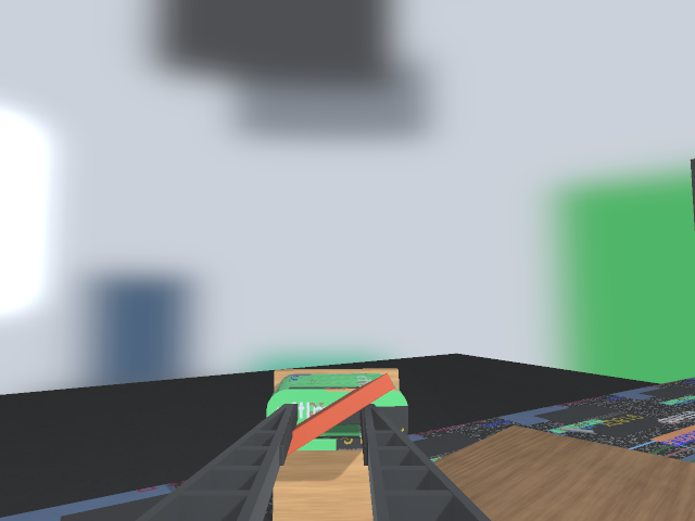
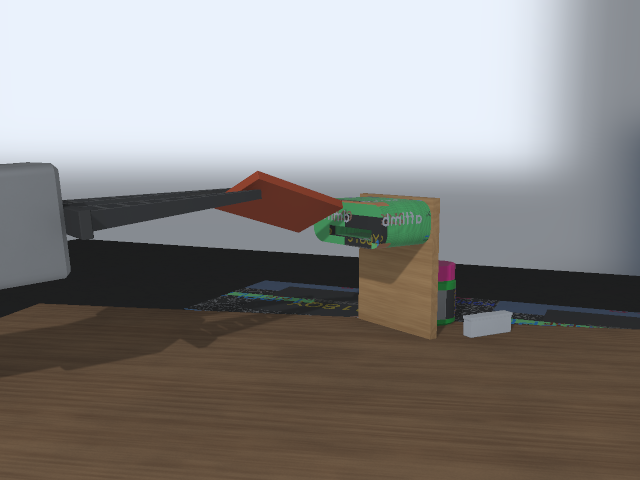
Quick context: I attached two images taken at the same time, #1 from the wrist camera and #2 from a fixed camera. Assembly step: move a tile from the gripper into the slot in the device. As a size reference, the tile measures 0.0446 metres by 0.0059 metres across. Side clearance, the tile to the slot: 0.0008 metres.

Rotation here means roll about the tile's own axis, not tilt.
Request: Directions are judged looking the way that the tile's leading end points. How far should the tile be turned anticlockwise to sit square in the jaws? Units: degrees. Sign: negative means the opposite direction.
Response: -31
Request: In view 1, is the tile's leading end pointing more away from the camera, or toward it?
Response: away
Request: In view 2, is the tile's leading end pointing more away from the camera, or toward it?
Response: away
